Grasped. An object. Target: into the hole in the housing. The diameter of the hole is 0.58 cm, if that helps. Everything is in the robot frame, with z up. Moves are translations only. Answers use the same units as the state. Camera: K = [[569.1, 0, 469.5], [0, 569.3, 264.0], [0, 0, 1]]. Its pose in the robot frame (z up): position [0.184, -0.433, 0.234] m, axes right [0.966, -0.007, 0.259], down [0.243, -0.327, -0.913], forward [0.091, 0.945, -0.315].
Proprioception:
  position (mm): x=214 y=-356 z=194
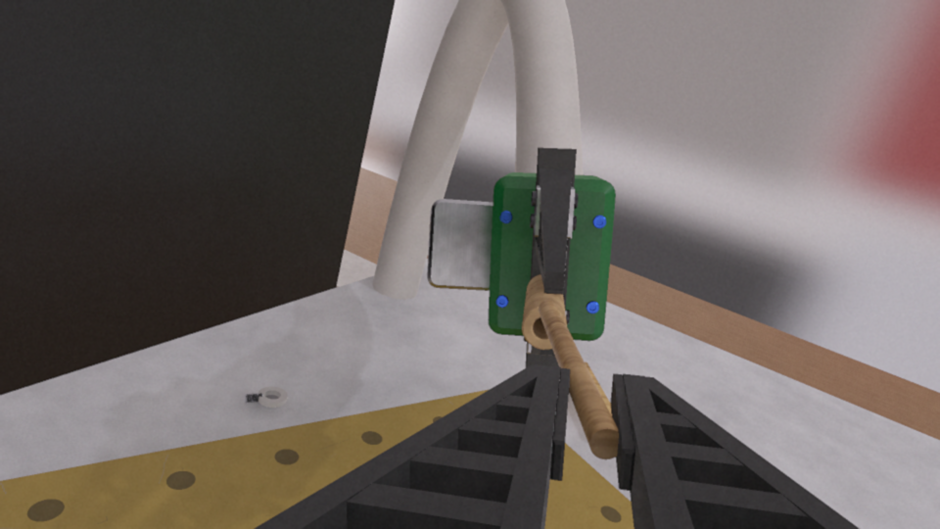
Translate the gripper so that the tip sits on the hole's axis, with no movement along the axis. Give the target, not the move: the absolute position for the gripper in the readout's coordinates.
x=215 y=-357 z=187
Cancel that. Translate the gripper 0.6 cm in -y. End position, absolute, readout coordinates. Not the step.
x=214 y=-362 z=194
